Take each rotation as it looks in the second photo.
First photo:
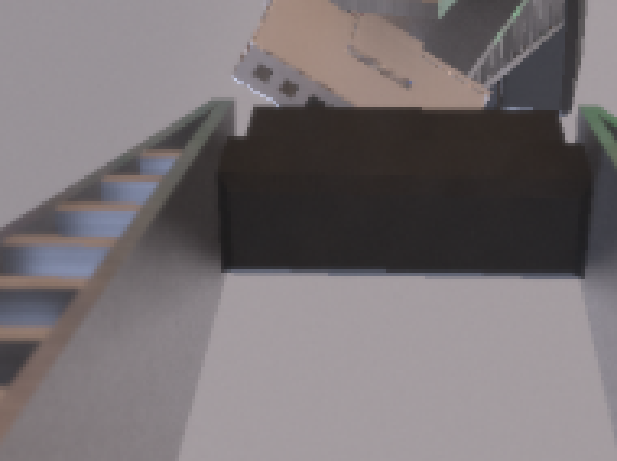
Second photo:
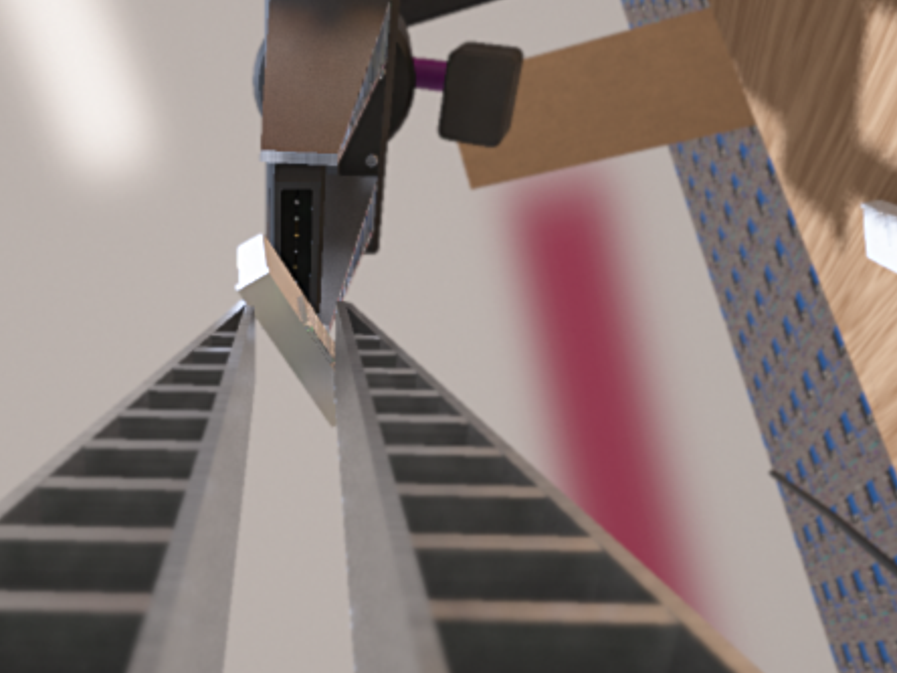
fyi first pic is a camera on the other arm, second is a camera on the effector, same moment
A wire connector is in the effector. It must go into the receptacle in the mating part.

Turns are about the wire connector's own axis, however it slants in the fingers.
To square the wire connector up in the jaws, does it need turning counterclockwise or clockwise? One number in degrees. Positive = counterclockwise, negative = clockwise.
-31

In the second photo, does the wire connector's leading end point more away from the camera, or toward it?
away

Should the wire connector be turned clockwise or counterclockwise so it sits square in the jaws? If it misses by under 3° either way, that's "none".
clockwise
